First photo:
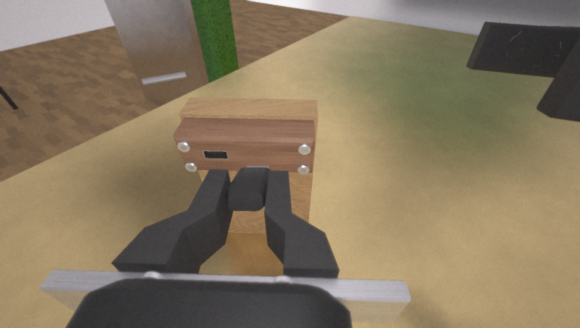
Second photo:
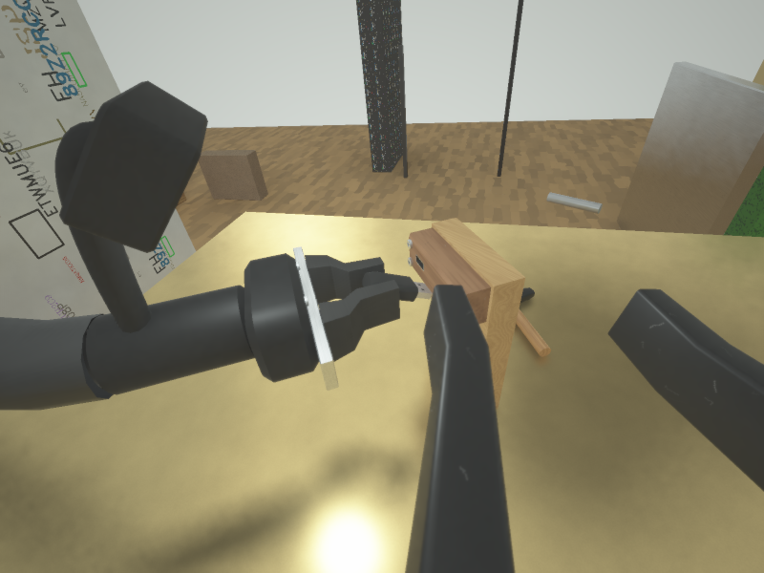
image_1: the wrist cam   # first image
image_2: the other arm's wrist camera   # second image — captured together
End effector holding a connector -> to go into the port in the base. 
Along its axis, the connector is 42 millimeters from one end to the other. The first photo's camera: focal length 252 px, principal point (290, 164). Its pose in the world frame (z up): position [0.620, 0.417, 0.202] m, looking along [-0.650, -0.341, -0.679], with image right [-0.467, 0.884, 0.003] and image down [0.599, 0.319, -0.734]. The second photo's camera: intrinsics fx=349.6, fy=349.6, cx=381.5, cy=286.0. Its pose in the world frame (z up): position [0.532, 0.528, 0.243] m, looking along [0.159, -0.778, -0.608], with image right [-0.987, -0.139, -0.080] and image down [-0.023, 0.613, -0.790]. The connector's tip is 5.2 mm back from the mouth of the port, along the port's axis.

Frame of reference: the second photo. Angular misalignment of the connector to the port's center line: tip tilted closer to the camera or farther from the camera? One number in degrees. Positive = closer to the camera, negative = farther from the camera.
-18
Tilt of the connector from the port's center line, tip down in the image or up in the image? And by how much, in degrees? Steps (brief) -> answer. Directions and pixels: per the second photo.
Tip at (427, 291)
30 mm back along its center line: (385, 285)
If it were straight, that would be at (381, 303)
The difference has a component of 16.5 px up in the image
At about 1.66 px/mm, that's 16.5 / 1.66 = 9.9 mm
Its tail end leans asin(9.9 / 30) = 19° that way, so its tip points down in the image
So: down, 19°
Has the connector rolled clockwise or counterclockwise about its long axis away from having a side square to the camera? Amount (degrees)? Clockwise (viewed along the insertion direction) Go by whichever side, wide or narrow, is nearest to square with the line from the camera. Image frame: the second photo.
clockwise, 31°
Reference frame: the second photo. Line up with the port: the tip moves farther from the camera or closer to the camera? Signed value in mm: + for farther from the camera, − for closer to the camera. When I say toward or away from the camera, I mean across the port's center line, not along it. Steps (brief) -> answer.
The second photo: tip at (427, 291), port at (419, 262)
The first photo: tip at (258, 169), port at (215, 154)
Let g be the gap along the axis, d the offset away from the second photo's camera, and s the offset downward in the second photo
s ≈ 19.1 mm
In the second photo it looks -0.1 mm out along the axis: 0.95 g + 0.32 d - 0.01 s = -0.1
In the first photo it looks 23.9 mm across the axis (right is positive): -0.43 d + 0.9 s = 23.9
Solving: g = 5.4 mm, d = -15.6 mm
So: 15.6
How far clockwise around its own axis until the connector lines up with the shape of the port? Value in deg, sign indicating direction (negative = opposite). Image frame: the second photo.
0
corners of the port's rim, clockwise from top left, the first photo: (203, 151), (226, 151), (228, 158), (205, 158)
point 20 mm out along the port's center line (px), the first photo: (205, 181)
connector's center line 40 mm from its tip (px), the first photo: (246, 199)
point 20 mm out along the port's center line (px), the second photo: (391, 269)
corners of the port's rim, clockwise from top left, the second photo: (416, 254), (423, 264), (423, 270), (416, 261)
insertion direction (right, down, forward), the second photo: [0.95, -0.25, 0.20]
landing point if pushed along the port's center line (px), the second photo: (434, 289)
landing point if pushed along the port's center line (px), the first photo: (259, 163)
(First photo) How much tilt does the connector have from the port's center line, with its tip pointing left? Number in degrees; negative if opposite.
-7
